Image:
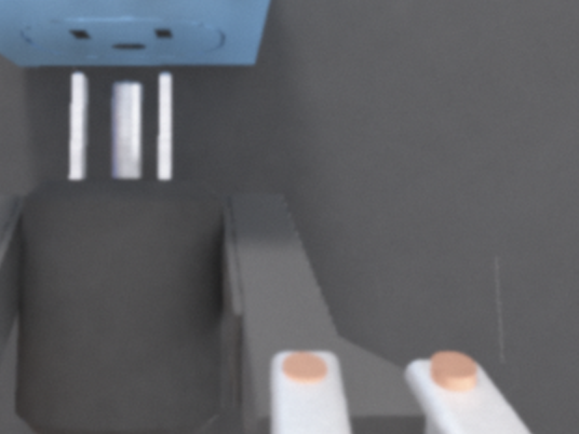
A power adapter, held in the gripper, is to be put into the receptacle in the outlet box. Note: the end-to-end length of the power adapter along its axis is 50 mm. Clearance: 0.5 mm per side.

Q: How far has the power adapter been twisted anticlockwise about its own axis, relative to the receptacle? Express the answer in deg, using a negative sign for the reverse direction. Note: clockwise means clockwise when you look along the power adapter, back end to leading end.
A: -3

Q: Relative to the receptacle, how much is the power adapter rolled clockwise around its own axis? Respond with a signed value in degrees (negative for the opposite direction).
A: 3

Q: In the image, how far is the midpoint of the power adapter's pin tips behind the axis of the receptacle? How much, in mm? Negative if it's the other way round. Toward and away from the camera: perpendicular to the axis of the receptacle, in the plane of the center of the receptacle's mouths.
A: -1.3

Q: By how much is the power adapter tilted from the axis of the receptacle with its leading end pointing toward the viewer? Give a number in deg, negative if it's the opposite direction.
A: 2
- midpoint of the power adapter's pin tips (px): [125, 78]
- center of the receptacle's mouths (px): [125, 40]
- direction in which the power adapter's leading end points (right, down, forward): [0.00, -0.98, 0.19]
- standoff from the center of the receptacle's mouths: 6.3 mm
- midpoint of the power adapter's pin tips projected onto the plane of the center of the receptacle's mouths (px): [125, 38]
